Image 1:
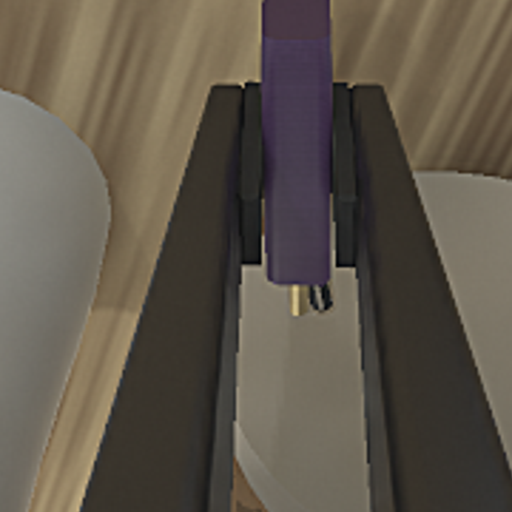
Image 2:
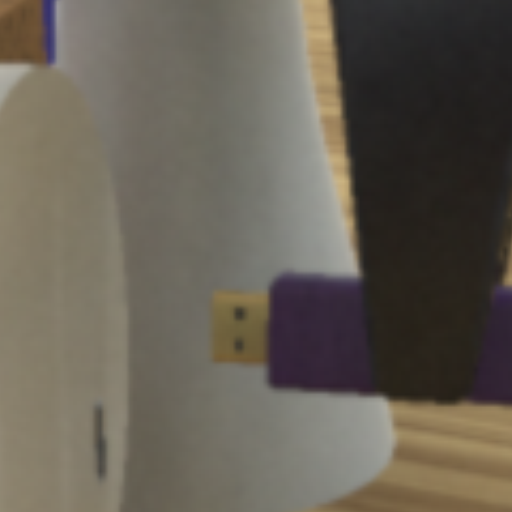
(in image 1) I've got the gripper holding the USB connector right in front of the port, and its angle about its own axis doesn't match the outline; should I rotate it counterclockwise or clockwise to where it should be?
Rotate it 9° counterclockwise.
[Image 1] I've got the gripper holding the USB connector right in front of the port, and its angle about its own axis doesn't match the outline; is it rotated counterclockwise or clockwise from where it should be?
It's rotated 9° clockwise from where it should be.
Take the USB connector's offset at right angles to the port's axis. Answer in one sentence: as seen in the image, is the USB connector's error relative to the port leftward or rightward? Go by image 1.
Its error is leftward.
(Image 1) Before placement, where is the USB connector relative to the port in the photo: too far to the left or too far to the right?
It's too far to the left.
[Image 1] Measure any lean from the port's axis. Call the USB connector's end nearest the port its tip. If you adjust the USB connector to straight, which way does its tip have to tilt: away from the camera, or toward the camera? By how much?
Away from the camera, 2 degrees
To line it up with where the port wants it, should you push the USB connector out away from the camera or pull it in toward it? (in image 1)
Push out
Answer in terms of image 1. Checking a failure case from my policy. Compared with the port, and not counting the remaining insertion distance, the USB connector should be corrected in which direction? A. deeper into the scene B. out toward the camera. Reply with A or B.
A
